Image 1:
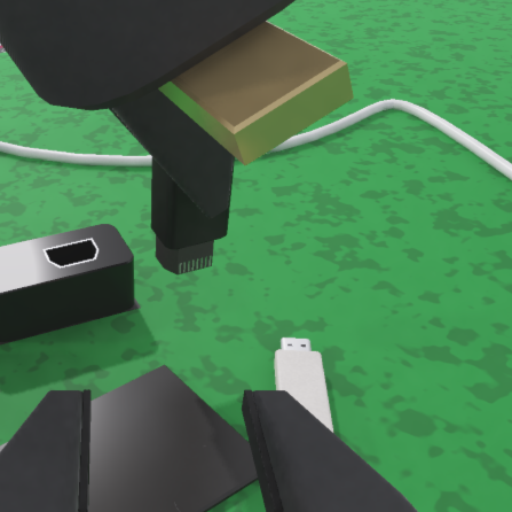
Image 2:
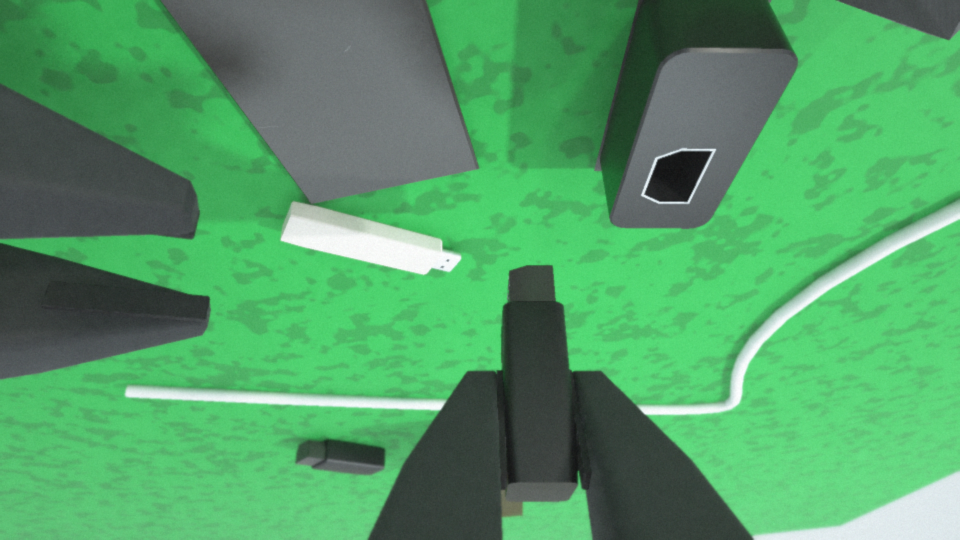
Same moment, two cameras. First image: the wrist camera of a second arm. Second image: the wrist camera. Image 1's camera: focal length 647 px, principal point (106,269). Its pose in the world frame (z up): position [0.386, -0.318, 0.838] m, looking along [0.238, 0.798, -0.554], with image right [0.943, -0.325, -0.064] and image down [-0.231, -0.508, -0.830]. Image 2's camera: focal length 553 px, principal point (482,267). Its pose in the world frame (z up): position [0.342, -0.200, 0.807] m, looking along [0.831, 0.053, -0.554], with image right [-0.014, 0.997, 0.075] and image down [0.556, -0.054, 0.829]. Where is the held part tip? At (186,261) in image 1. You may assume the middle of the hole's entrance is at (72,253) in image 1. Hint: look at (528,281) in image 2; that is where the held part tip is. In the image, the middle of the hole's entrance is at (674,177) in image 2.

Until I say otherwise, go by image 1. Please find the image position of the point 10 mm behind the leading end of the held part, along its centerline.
(188,231)
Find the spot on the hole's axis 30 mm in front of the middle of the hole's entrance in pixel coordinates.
(65,167)
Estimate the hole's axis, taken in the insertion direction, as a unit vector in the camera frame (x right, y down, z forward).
[0.04, 0.79, 0.61]
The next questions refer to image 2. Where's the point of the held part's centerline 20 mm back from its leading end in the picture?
(533,362)
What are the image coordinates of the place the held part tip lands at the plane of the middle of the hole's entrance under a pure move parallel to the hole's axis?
(526,248)
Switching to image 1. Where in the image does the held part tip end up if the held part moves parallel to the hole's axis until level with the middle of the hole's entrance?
(185,288)
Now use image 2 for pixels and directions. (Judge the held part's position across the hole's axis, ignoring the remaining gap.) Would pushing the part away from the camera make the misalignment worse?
Yes
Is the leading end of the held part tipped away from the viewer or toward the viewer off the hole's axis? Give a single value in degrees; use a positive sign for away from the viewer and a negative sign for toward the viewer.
0
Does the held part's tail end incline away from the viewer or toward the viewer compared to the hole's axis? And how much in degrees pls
0 degrees
